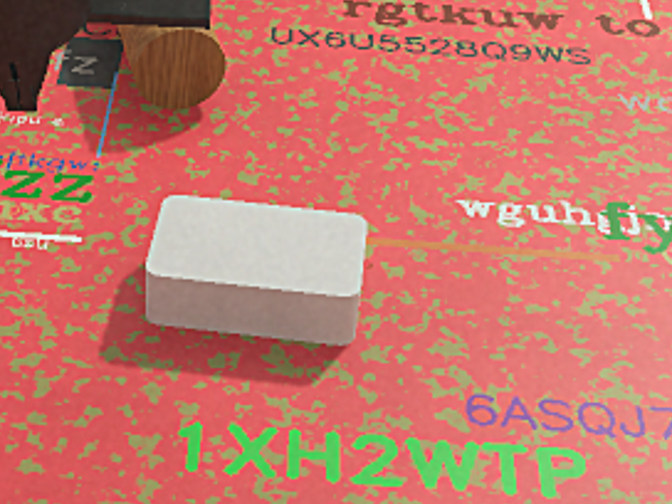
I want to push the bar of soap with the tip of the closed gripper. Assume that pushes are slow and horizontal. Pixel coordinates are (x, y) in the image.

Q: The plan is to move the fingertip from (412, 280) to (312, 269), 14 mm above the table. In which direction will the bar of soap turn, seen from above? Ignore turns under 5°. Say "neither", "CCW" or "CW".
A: neither
